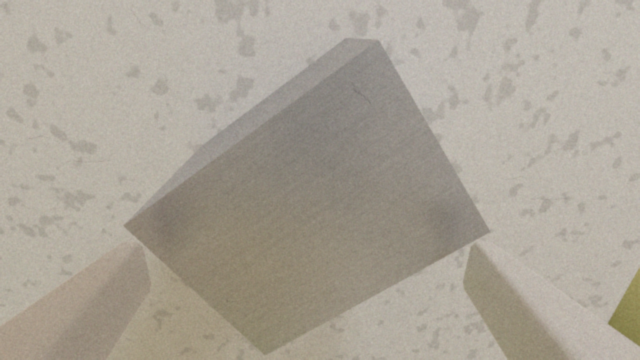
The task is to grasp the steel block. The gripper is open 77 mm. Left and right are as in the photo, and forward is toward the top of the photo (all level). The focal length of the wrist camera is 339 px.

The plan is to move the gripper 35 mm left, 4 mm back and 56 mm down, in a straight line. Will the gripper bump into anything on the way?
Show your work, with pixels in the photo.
Path of the gripper's tip: (309, 265) to (220, 187)
Height above the table: 79 mm to 24 mm
After 12 mm, a finger hits the steel block at (135, 228).
Answer: Yes.
